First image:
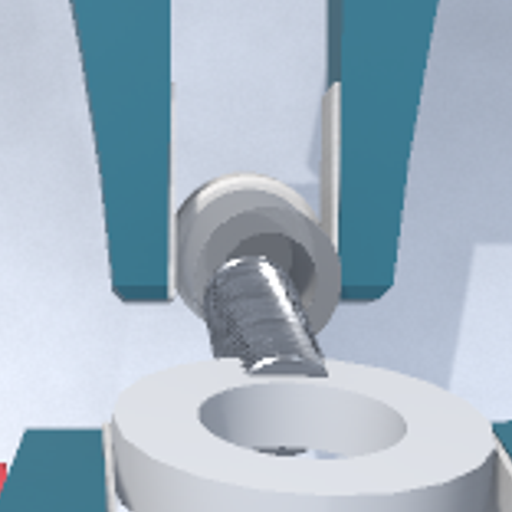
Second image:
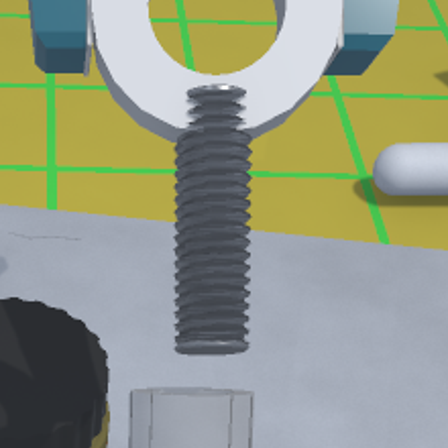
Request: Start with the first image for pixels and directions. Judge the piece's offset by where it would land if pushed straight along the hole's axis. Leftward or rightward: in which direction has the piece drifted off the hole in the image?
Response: Leftward
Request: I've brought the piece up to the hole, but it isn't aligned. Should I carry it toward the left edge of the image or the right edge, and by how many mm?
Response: The right edge, 2.5 mm
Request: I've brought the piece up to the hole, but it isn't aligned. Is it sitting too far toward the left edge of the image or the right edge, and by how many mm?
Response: The left edge, 2.5 mm
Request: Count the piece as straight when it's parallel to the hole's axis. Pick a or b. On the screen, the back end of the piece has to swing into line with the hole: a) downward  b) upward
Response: b
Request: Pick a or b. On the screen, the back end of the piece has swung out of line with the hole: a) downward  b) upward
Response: a
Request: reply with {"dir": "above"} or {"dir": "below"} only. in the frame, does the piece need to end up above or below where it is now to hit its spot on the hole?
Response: {"dir": "above"}
